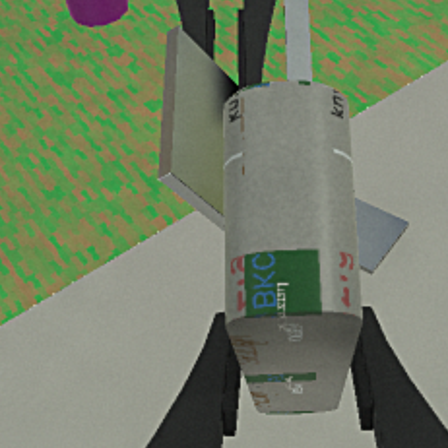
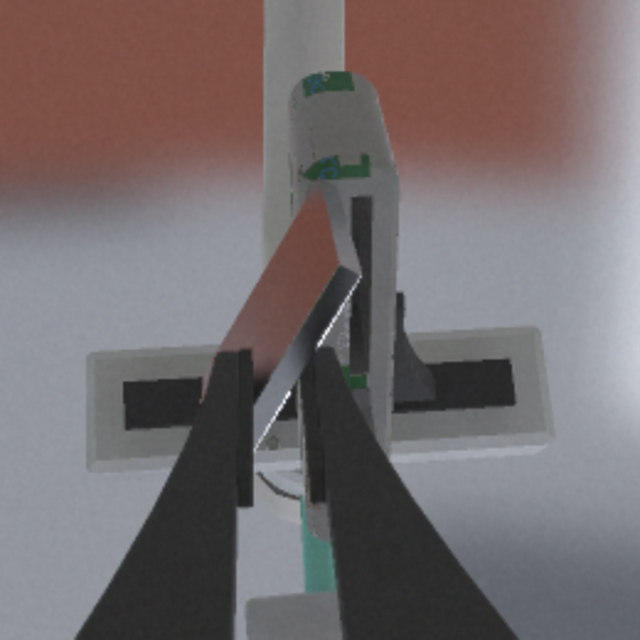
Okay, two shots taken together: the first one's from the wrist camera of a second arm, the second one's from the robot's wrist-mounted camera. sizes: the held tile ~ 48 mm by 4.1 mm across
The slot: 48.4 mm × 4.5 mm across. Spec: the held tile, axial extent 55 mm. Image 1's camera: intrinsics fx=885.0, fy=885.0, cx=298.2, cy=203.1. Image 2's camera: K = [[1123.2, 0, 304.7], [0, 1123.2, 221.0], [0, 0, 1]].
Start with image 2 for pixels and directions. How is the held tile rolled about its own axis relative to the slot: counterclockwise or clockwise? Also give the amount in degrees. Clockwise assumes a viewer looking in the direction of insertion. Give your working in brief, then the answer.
Across its leading end, its midline runs from (260, 276) to (277, 286)
Matched to the slot, that would run from (259, 281) to (279, 280)
So it's rolled about 32° clockwise
Final answer: 32° clockwise
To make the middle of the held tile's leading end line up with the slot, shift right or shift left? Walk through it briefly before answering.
Leading end at (269, 281), slot at (360, 290)
Gap along the axis ≈ 8.2 mm
Pushed straight in, it lands at (267, 257)
Its miss has a component of 88.5 px left
Scale that way ≈ 4.71 px/mm
Offset = 88.5 / 4.71 = 18.8 mm
Final answer: right
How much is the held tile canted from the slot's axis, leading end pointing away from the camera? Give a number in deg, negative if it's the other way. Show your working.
If it were straight, the held tile would be seen about 38° from end-on
It's seen about 19° from end-on
Its back end leans 38 - 19 = 19° toward the camera, so its leading end points away from the camera
Final answer: 19
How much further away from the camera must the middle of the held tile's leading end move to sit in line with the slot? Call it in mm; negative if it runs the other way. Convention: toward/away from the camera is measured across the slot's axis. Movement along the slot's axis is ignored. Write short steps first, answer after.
Image 2: leading end at (269, 281), slot at (360, 290)
Image 1: leading end at (223, 224), slot at (301, 239)
Let g be the gap along the axis, d the offset away from image 2's camera, and s the offset to the right in image 2
s ≈ -18.8 mm
In image 2 it looks -5.0 mm out along the axis: 0.62 g + 0.78 d + 0.05 s = -5.0
In image 1 it looks 4.7 mm out along the axis: 0.95 g + 0.31 d - 0.03 s = 4.7
Solving: g = 8.2 mm, d = -11.7 mm
Final answer: 11.7
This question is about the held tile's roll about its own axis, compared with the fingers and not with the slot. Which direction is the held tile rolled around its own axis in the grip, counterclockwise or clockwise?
clockwise
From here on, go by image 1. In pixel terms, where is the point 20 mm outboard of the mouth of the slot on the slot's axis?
(297, 164)
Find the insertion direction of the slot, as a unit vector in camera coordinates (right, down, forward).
[0.04, 0.94, -0.35]
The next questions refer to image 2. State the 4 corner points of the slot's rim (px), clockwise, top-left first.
(350, 197), (372, 195), (369, 373), (349, 374)
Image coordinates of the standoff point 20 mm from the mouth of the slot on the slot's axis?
(371, 351)
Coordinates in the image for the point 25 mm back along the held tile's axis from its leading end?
(270, 326)
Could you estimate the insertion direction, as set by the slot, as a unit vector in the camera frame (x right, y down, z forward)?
[-0.07, -0.56, 0.82]
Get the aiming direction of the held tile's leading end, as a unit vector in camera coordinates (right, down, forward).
[-0.04, -0.28, 0.96]
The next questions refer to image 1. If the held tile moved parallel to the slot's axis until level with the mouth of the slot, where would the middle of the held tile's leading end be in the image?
(224, 254)
